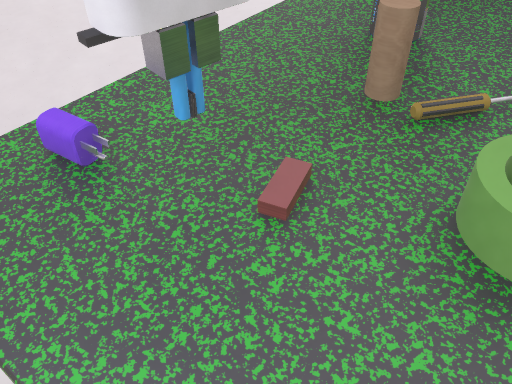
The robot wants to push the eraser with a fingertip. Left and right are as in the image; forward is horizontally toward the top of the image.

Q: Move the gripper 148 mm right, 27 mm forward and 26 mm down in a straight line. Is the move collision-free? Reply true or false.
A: true
